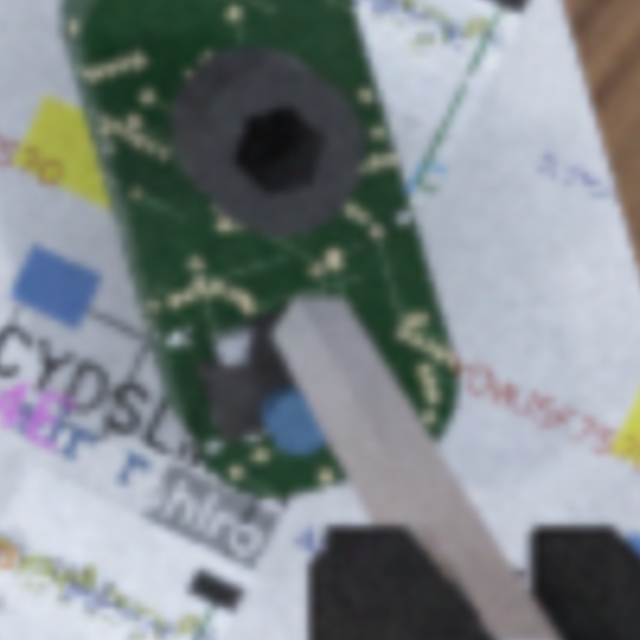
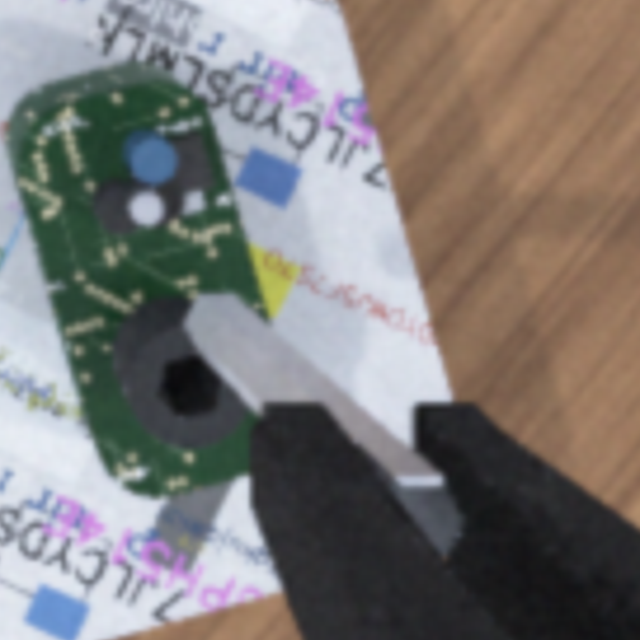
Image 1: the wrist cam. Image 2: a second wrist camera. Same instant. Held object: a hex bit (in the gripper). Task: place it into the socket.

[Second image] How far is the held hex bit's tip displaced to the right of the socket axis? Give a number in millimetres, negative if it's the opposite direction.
0.0
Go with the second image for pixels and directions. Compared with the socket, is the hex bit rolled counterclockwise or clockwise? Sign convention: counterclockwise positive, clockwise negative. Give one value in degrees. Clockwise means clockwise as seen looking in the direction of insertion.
-16
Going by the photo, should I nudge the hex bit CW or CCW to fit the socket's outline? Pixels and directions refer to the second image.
Nudge it 16° CCW.
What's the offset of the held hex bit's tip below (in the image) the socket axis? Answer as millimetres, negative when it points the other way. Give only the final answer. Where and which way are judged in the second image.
-13.2
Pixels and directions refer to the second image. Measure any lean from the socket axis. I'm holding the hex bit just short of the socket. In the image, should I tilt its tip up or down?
Up
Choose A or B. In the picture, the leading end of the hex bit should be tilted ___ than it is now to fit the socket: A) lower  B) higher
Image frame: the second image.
B
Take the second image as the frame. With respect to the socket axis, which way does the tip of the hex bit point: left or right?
left
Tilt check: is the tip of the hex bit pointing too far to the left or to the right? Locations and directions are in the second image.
left
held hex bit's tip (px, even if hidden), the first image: (317, 333)
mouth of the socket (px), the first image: (279, 151)
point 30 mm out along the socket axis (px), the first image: (378, 242)
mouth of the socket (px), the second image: (190, 387)
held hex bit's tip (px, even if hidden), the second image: (215, 322)
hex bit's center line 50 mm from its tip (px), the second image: (388, 488)
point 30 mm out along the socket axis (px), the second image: (256, 499)
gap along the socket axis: 12.5 mm
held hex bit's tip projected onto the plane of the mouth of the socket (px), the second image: (190, 286)
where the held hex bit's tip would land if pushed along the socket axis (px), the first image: (279, 289)
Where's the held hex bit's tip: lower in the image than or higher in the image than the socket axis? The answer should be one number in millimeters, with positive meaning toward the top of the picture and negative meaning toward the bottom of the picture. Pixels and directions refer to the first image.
-13.2
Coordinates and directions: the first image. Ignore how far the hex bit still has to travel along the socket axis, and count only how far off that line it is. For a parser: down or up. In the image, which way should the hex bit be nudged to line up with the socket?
up
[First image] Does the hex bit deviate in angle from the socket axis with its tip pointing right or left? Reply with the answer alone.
right
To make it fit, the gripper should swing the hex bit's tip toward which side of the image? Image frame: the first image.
Left
